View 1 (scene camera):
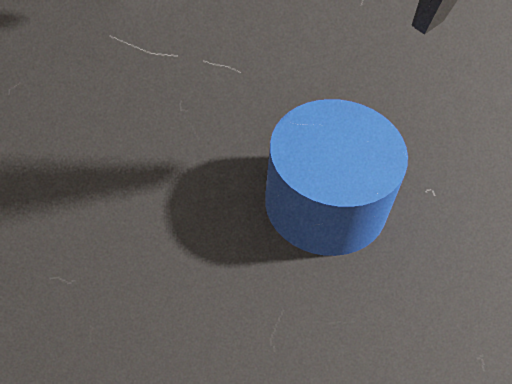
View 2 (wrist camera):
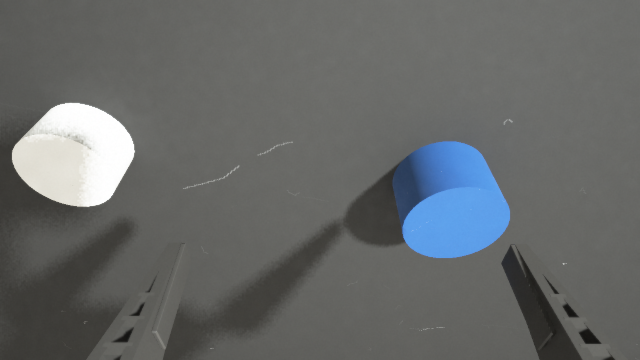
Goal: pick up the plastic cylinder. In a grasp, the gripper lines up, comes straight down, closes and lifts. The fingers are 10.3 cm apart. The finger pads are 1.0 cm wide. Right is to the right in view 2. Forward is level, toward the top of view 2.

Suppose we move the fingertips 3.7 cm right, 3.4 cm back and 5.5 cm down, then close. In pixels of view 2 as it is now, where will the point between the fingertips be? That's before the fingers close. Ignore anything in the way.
[414, 207]

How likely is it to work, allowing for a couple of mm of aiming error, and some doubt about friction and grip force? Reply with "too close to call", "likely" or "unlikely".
likely
